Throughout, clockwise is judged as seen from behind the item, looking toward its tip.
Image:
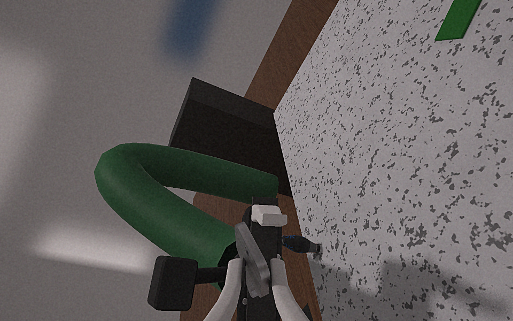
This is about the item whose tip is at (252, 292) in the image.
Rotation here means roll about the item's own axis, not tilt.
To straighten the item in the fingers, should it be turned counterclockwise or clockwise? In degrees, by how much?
clockwise, 25.7°
